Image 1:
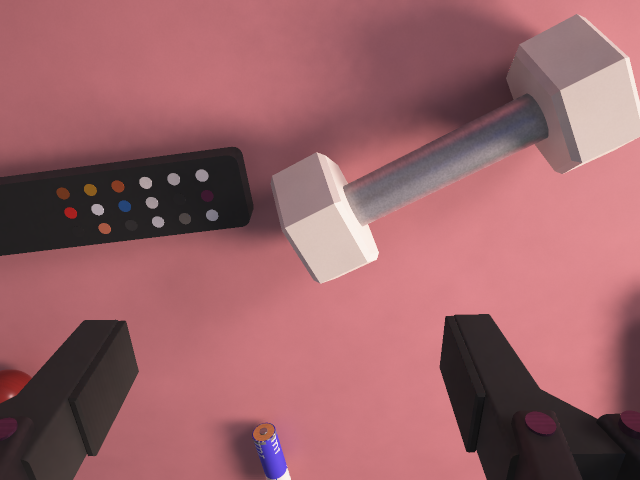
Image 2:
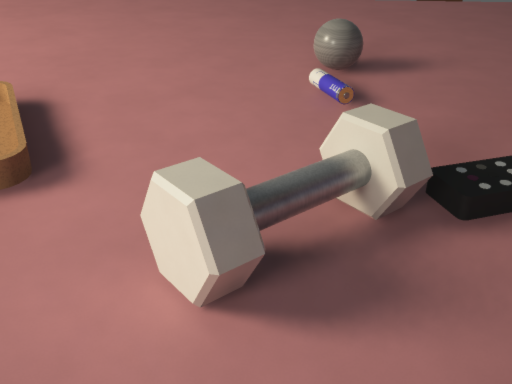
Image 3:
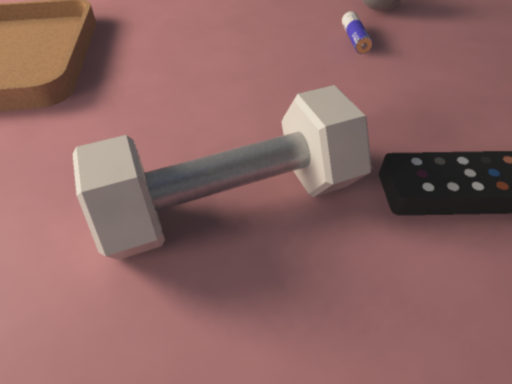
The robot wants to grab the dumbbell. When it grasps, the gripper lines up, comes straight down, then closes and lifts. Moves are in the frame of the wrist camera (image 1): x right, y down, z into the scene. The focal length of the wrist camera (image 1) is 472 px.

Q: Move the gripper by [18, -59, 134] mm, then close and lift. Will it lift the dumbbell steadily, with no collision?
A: No

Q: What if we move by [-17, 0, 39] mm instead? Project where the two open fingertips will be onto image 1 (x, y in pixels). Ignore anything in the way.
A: [127, 318] and [354, 314]

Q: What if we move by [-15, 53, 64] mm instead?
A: [159, 450] and [355, 448]

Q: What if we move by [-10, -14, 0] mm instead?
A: [89, 288] and [397, 283]
